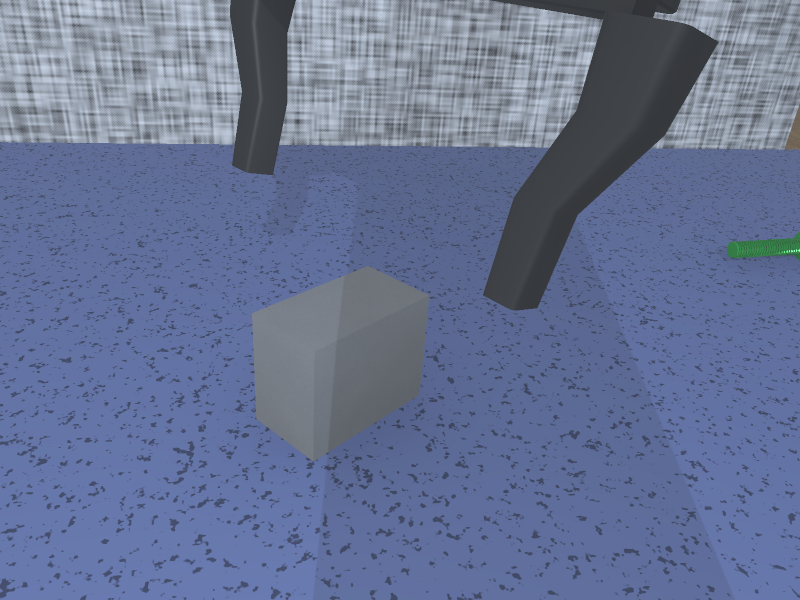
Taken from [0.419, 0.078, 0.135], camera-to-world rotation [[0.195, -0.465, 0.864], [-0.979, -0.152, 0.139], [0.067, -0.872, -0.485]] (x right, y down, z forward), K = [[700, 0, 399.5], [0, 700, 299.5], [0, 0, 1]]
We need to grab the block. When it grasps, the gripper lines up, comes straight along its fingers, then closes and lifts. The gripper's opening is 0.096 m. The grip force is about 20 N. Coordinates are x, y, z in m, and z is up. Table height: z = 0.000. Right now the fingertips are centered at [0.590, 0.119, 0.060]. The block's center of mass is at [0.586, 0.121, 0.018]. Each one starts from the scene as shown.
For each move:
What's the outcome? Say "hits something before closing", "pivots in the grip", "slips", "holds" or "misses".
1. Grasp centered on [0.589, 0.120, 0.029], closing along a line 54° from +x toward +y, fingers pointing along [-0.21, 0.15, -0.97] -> holds
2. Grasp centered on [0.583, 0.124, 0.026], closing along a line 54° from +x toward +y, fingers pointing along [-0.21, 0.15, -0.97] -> holds
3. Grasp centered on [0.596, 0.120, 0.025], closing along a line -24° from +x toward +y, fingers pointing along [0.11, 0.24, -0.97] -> holds
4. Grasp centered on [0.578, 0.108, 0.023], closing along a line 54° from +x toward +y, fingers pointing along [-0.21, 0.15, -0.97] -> holds
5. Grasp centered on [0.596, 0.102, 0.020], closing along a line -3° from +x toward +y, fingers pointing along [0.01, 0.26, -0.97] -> slips
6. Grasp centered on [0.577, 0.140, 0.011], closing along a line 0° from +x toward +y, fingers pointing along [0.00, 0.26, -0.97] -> slips
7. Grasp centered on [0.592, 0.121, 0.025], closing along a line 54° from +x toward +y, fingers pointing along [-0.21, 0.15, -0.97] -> holds
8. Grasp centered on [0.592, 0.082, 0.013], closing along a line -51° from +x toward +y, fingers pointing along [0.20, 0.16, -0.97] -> hits something before closing
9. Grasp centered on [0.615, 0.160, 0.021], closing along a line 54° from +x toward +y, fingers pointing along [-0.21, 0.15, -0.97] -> hits something before closing
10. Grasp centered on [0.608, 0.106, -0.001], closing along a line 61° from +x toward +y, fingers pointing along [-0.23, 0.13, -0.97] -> hits something before closing
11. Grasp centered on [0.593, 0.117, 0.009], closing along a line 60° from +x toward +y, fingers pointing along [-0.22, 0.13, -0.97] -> holds
